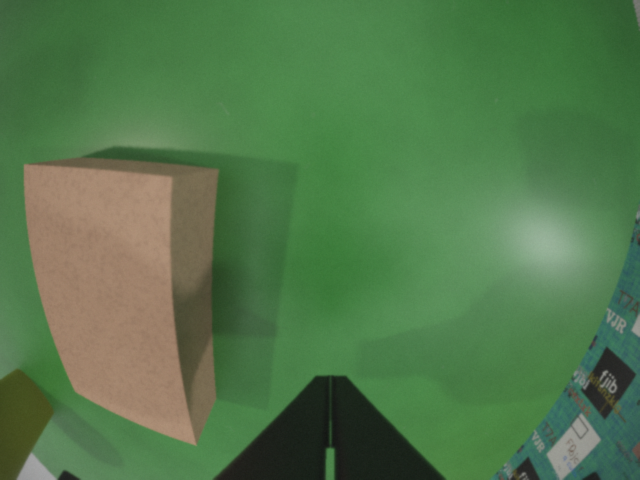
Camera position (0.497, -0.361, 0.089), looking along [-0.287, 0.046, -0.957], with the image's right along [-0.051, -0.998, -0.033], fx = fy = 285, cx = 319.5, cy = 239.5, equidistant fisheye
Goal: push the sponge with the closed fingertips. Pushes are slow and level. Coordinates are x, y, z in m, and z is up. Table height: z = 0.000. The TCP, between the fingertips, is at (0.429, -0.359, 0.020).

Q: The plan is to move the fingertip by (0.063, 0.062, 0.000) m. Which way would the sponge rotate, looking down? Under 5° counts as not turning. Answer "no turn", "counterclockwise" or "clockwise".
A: counterclockwise

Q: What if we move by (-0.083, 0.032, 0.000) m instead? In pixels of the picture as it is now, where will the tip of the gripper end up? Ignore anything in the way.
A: (273, 479)

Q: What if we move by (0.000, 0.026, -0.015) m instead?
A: (261, 351)
